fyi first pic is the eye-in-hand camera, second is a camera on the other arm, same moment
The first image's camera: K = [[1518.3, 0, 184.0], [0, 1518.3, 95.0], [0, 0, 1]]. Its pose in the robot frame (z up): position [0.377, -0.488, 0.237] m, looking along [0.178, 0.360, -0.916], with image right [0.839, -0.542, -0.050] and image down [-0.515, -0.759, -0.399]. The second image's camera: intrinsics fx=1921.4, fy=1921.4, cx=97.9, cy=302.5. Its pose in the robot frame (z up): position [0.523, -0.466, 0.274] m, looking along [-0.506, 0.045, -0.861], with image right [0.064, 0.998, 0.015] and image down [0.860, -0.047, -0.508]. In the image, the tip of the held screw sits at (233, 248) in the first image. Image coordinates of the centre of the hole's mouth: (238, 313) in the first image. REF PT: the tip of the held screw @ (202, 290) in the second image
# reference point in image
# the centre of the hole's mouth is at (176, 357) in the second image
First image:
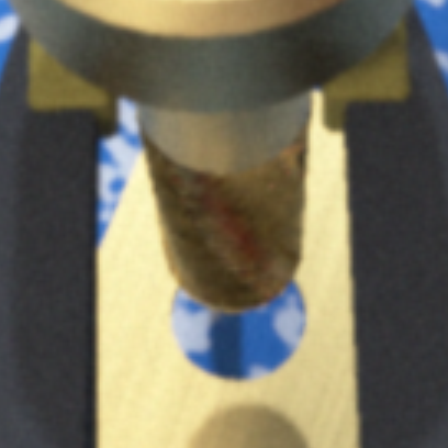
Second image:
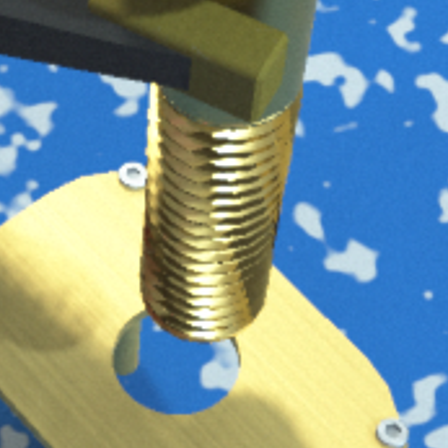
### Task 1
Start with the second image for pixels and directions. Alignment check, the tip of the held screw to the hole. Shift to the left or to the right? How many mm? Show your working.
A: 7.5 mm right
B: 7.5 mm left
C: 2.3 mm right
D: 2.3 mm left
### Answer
Tip at (202, 290), hole at (176, 357)
Gap along the axis ≈ 19.0 mm
Pushed straight in, it lands at (193, 364)
Its miss has a component of 17.7 px to the right
Scale that way ≈ 7.61 px/mm
Offset = 17.7 / 7.61 = 2.3 mm
Final answer: D

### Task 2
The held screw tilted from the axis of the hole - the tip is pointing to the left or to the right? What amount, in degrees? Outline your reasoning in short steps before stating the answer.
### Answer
Tip at (202, 290)
50 mm back along its center line: (232, 34)
If it were straight, that would be at (232, 34)
The difference has a component of 0.0 px to the right
At about 9.97 px/mm, that's 0.0 / 9.97 = 0.0 mm
Its top leans asin(0.0 / 50) = 0° that way
Final answer: 0°

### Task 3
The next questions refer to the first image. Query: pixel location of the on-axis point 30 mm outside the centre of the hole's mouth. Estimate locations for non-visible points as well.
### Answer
(233, 238)

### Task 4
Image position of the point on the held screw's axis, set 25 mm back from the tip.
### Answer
(228, 170)

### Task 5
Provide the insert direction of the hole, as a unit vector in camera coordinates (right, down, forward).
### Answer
[0.05, 0.40, 0.92]

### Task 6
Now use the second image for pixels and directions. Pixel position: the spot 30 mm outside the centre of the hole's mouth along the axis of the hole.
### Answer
(189, 234)

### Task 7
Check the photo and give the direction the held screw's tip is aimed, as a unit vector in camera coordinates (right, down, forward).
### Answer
[-0.01, 0.51, 0.86]

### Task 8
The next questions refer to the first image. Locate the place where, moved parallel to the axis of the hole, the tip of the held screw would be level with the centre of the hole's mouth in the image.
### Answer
(236, 294)
